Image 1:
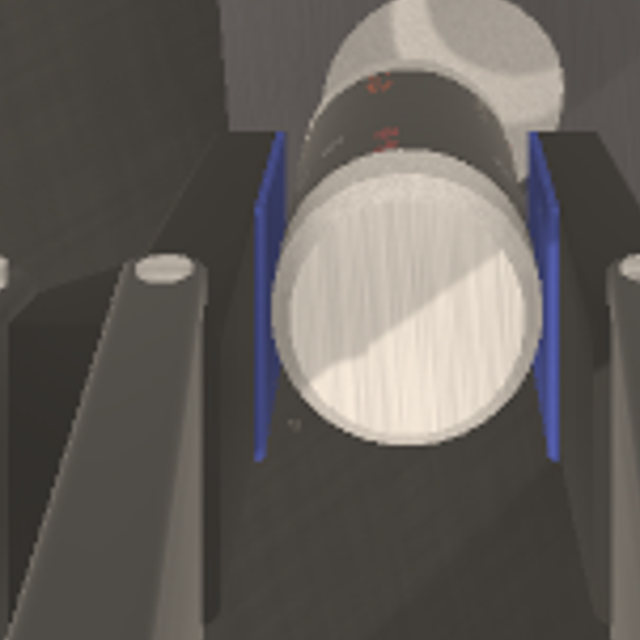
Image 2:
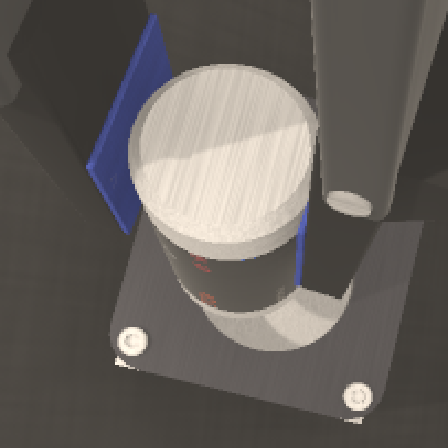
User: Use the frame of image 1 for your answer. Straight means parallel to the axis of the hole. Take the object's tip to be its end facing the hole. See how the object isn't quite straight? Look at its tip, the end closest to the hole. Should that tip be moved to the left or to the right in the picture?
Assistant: Left
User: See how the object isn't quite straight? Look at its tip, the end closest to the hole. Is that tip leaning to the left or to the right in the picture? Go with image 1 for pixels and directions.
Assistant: Right
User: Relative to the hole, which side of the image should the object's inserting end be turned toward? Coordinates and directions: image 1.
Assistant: Left
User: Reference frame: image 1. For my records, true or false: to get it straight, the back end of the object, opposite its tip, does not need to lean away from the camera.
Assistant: False
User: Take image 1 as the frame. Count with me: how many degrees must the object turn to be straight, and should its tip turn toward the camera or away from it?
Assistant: 8 degrees, toward the camera.
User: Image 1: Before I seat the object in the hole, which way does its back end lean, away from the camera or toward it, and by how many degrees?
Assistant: Toward the camera, by 8 degrees.
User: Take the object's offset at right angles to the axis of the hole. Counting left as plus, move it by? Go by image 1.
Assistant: -7 mm
